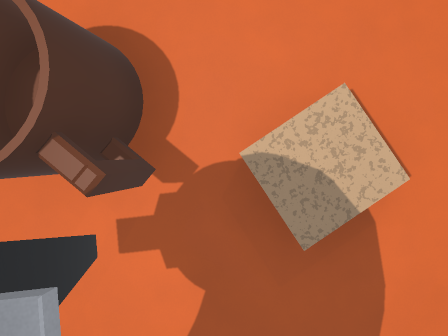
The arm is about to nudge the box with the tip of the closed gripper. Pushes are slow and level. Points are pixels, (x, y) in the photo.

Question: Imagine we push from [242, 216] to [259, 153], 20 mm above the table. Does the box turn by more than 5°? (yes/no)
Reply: yes

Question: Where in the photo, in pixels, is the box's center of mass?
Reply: [322, 165]

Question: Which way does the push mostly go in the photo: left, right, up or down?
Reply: up
